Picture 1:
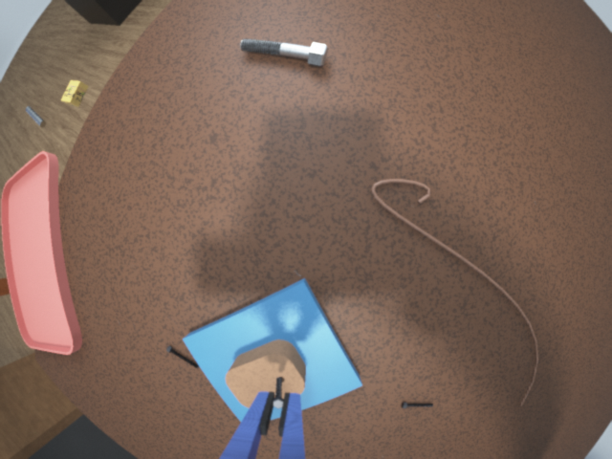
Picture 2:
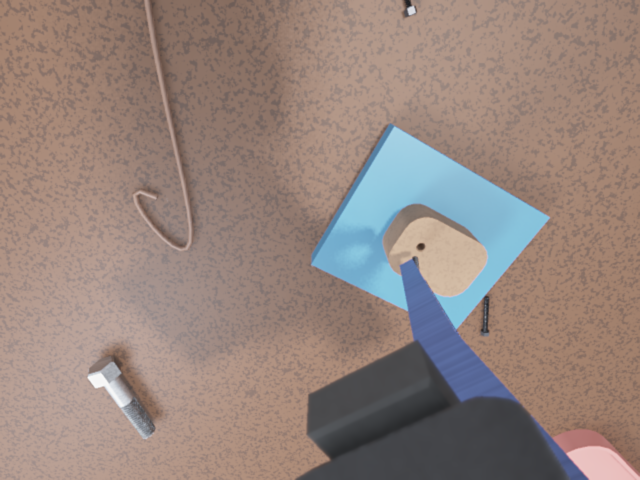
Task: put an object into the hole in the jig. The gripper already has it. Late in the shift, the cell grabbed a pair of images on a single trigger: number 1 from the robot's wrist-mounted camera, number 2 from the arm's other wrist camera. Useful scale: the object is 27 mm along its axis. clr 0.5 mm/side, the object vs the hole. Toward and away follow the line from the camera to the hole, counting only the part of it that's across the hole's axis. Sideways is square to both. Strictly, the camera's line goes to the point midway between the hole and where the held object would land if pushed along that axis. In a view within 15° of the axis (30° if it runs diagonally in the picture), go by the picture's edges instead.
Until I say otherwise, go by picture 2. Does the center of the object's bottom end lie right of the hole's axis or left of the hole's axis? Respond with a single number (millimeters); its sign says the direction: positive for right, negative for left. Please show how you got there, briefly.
Tip at (414, 258), hole at (421, 247)
Gap along the axis ≈ 6.7 mm
Pushed straight in, it lands at (411, 252)
Its miss has a component of 10.7 px left
Scale that way ≈ 2.21 px/mm
Offset = 10.7 / 2.21 = 4.8 mm
Final answer: -4.8
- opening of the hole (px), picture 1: (280, 380)
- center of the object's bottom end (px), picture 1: (279, 379)
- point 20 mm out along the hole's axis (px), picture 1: (275, 400)
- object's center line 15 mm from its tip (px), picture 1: (278, 392)
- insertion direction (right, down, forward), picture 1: [0.01, -0.01, 1.00]
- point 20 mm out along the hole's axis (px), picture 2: (432, 267)
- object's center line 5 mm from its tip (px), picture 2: (415, 263)
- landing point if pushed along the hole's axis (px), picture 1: (280, 373)
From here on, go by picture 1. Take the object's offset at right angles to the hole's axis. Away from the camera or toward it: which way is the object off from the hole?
toward
